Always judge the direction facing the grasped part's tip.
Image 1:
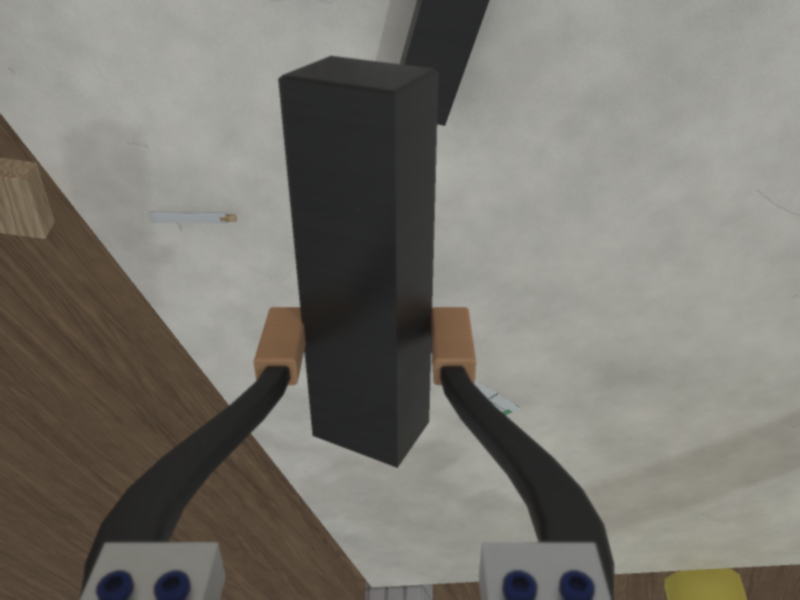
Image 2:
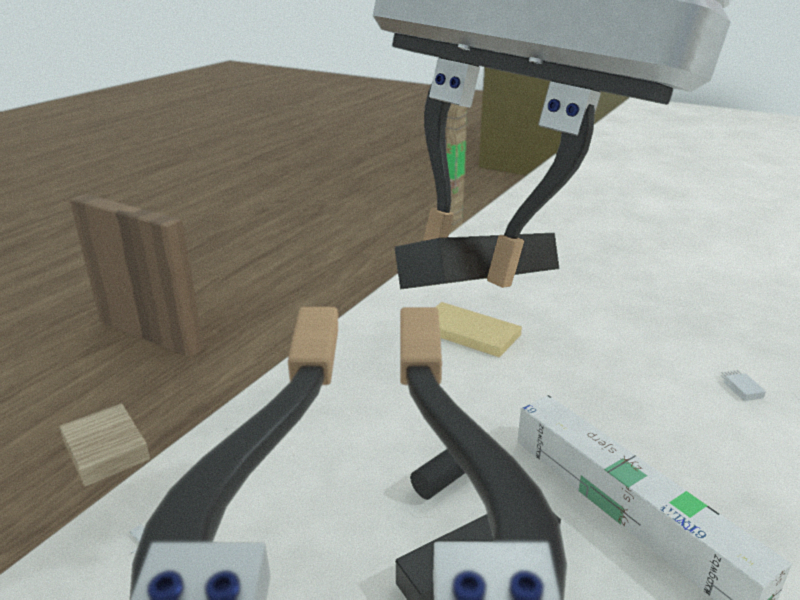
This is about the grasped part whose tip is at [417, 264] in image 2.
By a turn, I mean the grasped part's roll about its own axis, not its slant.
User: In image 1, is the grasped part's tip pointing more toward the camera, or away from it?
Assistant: Away
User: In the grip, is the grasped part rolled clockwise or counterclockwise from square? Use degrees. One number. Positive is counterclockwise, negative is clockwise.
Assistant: 27
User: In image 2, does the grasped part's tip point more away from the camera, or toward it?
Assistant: Toward
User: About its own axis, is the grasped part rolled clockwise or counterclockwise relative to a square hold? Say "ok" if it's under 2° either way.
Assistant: Counterclockwise
